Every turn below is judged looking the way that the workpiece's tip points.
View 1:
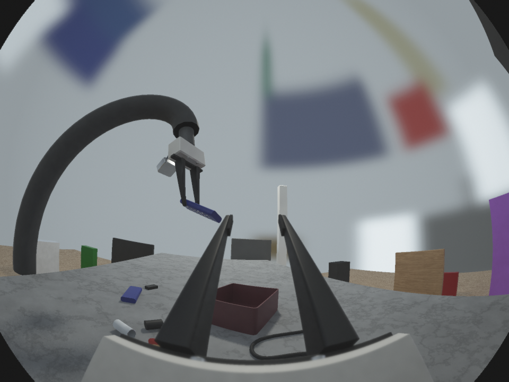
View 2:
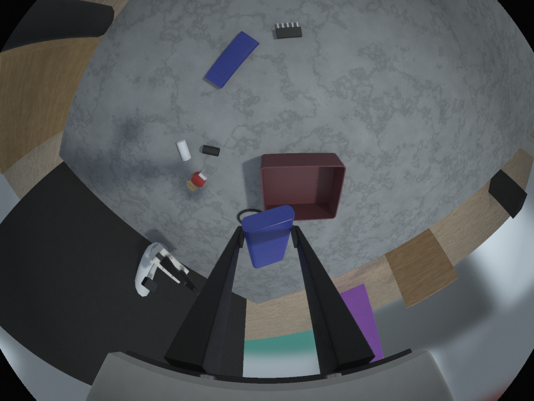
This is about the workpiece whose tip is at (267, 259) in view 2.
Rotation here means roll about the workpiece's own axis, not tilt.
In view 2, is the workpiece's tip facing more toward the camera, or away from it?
away
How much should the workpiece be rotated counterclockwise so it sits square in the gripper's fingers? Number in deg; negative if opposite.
-20
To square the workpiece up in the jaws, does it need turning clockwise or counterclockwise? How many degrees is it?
20° clockwise
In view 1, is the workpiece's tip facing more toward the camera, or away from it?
toward
